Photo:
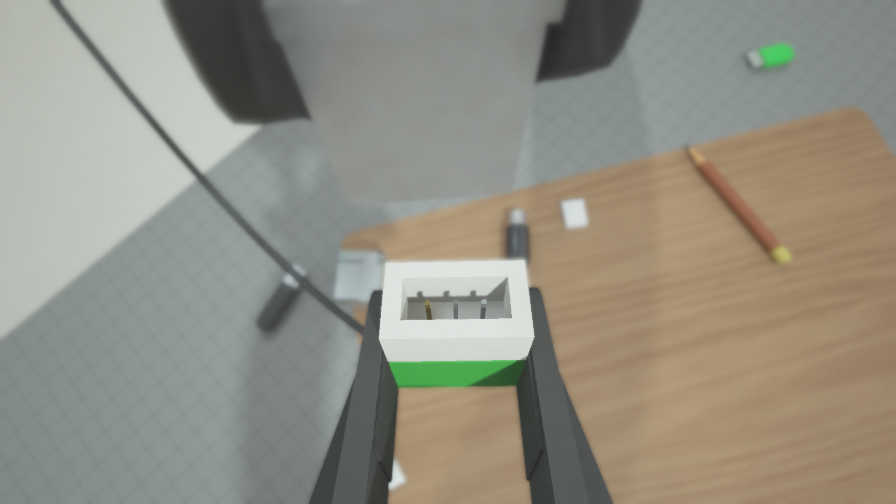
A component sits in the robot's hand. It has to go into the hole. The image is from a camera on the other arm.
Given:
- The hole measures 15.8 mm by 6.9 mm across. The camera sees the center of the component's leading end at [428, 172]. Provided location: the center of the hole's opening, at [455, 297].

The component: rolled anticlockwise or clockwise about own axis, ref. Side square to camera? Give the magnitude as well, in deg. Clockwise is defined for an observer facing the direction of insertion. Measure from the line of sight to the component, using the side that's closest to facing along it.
clockwise, 1°

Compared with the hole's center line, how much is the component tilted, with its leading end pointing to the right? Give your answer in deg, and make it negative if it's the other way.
0

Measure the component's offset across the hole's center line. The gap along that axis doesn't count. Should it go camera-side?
Yes.

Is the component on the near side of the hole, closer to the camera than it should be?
No

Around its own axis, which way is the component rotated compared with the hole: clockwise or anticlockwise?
anticlockwise

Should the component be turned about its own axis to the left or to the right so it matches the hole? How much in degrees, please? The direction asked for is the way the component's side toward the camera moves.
left, 4°

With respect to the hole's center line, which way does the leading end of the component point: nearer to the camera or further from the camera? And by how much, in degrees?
further, 7°
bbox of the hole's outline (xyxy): [400, 276, 512, 320]
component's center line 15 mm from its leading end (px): [415, 39]
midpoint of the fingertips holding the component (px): [425, 97]
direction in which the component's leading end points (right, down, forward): [0.02, 0.44, 0.90]
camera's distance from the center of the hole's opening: 6.3 cm
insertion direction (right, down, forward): [0.03, 0.55, 0.84]
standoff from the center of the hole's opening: 24.8 mm
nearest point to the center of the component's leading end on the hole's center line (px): [453, 179]
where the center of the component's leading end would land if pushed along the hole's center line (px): [438, 291]
